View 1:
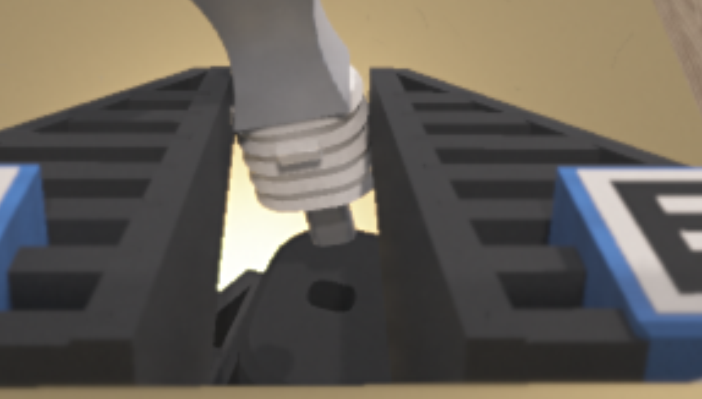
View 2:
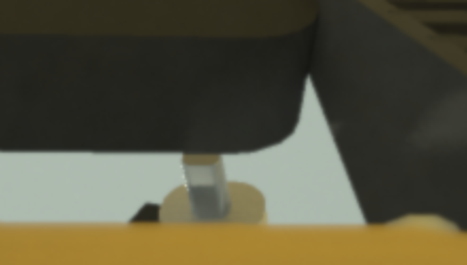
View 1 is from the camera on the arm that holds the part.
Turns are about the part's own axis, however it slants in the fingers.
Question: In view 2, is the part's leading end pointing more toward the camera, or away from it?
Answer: Toward
